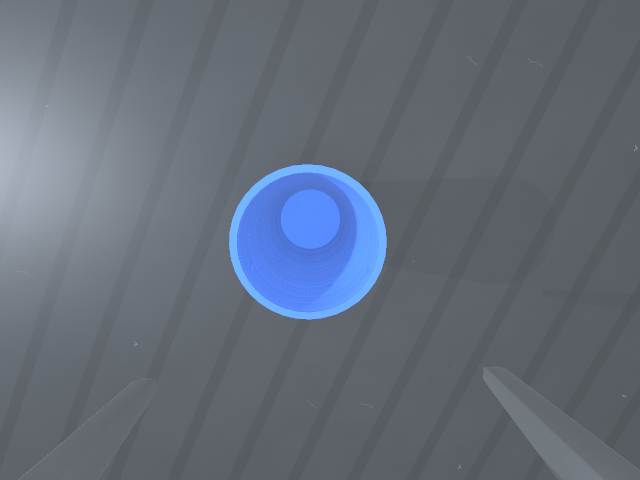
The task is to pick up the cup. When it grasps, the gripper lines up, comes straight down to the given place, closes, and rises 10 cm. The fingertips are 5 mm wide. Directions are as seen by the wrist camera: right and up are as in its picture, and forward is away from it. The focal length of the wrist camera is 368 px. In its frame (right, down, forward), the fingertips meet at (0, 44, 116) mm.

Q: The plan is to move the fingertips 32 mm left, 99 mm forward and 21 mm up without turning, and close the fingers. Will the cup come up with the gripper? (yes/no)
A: no

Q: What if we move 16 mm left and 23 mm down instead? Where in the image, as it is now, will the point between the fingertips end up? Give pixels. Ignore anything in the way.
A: (270, 452)

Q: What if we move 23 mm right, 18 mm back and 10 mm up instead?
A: (406, 367)

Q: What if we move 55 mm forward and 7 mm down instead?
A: (320, 349)

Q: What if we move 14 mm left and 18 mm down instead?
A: (275, 435)
